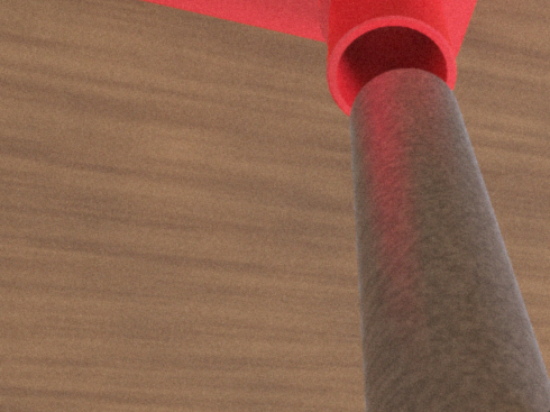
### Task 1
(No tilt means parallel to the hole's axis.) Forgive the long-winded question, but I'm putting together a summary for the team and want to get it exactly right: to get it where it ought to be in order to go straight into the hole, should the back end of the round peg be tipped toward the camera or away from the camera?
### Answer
Away
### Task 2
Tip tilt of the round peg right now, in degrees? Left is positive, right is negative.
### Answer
+2°
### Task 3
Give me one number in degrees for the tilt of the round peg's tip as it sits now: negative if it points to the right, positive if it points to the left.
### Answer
+2°
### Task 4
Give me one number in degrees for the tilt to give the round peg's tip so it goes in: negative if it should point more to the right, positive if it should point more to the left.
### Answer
-2°
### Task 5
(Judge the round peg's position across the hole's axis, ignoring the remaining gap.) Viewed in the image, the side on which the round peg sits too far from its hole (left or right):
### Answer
Right
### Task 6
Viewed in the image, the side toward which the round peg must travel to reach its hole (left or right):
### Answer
Left
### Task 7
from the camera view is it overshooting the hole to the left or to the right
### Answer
to the right
